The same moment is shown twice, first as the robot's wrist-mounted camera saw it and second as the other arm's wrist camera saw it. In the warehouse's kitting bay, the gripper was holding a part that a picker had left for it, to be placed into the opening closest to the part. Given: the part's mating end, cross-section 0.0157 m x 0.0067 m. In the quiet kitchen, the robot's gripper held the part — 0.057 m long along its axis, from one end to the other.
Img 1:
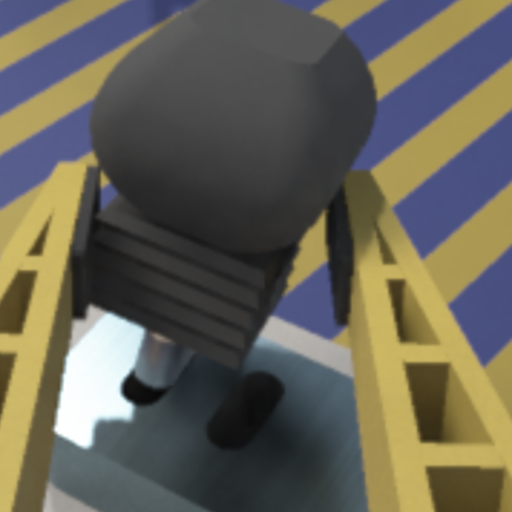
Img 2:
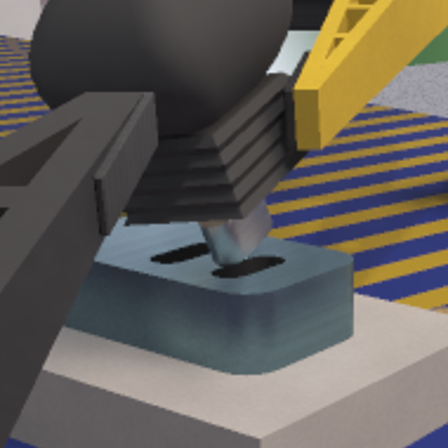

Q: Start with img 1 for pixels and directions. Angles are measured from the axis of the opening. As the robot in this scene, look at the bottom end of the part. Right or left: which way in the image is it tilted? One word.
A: left

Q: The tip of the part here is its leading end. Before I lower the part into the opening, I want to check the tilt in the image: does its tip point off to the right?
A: No

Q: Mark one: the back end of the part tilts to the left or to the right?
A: right

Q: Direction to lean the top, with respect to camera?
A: Toward the camera.

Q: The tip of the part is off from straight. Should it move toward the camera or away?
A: away

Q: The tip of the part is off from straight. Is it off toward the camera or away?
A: toward

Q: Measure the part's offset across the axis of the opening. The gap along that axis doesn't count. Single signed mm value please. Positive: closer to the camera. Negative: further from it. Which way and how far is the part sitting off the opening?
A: 1.6

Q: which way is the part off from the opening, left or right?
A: right

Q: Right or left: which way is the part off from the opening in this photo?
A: It's off to the right.

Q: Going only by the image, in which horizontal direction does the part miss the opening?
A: Rightward

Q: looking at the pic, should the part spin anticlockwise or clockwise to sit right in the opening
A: clockwise

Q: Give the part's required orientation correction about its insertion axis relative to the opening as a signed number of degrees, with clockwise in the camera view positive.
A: 10.6°

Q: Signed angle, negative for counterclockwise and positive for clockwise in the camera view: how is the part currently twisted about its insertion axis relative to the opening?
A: -10.6°

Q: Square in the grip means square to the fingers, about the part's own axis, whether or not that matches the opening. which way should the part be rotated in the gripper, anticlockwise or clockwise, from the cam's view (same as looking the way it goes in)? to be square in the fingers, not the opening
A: anticlockwise

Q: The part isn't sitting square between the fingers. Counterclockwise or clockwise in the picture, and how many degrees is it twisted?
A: Clockwise, 18.1°
